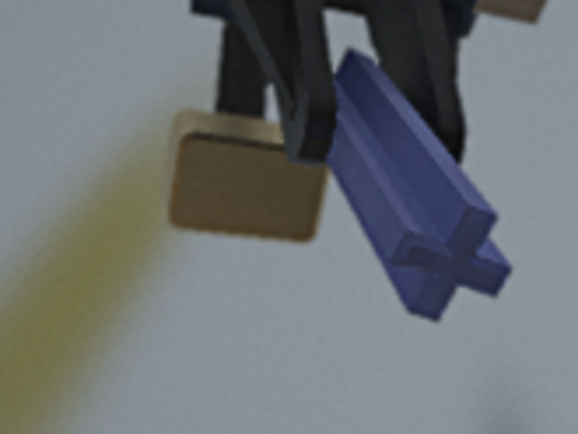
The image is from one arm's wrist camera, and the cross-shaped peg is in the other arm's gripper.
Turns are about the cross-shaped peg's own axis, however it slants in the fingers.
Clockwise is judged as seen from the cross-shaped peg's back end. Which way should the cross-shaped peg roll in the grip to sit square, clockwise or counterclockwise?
clockwise

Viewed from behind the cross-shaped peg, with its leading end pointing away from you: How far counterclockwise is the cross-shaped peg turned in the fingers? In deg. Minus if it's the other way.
14

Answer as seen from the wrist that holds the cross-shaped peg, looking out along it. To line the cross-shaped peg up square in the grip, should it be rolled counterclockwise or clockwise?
clockwise
